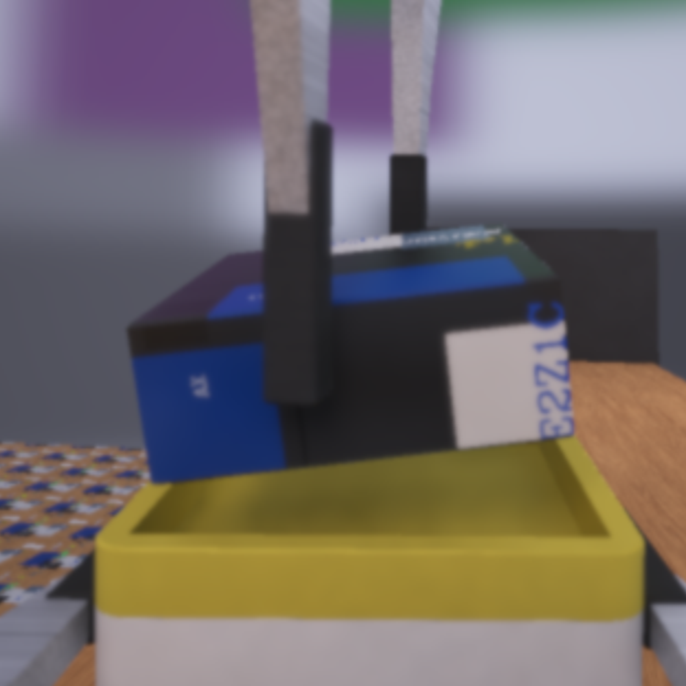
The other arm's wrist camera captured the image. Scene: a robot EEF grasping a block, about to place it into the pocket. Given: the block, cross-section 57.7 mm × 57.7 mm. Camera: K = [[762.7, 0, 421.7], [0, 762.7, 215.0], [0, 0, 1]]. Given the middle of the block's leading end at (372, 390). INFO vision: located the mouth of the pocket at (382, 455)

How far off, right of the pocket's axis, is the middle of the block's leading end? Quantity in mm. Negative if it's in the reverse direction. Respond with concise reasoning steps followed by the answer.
Leading end at (372, 390), pocket at (382, 455)
Gap along the axis ≈ 12.4 mm
Pushed straight in, it lands at (372, 462)
Its miss has a component of 10.5 px left
Scale that way ≈ 5.7 px/mm
Offset = 10.5 / 5.7 = 1.8 mm
So: -1.8

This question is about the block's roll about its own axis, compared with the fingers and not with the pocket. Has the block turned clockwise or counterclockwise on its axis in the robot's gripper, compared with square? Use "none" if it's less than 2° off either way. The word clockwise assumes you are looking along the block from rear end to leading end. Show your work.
Across its leading end, its midline runs from (206, 410) to (537, 371)
Square in the fingers, that would run from (218, 397) to (540, 383)
So it's rolled about 12° counterclockwise
So: counterclockwise

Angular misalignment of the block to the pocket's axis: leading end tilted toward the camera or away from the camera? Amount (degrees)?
away, 5°

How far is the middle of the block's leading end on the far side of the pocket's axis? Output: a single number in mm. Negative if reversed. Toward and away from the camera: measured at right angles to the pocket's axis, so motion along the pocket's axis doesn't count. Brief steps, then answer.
Leading end at (372, 390), pocket at (382, 455)
Gap along the axis ≈ 12.4 mm
Pushed straight in, it lands at (372, 462)
Its miss has a component of 6.8 px toward the camera
Scale that way ≈ 1.91 px/mm
Offset = 6.8 / 1.91 = 3.6 mm
So: -3.6

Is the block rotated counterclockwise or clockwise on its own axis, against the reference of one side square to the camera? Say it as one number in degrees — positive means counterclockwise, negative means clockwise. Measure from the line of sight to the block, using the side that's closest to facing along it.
-5

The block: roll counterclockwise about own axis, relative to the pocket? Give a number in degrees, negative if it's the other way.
1

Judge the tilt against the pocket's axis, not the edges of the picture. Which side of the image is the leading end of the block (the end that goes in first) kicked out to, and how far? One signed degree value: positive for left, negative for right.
-7°

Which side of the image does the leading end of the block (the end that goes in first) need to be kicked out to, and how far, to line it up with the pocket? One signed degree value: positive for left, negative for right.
7°
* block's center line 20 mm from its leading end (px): (358, 277)
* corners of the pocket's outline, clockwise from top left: (241, 404), (537, 407), (612, 537), (128, 533)
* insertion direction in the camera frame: [-0.01, 1.00, 0.02]
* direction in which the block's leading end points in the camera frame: [0.11, 0.99, 0.11]
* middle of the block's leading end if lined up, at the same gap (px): (383, 385)
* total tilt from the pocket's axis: 9°
